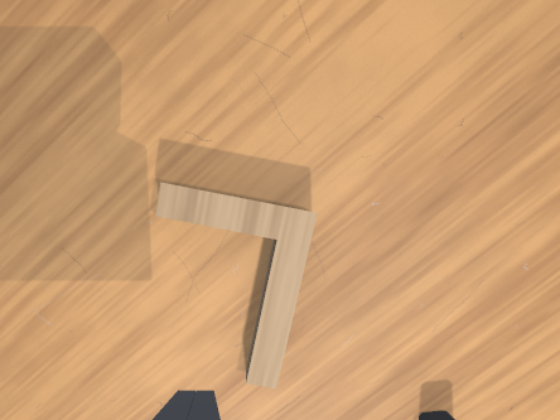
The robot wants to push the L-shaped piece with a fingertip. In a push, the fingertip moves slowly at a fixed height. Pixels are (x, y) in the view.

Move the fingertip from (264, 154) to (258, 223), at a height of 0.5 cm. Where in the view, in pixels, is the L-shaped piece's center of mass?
(256, 264)

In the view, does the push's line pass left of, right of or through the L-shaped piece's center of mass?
Through it

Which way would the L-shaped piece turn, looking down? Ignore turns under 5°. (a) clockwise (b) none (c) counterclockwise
b
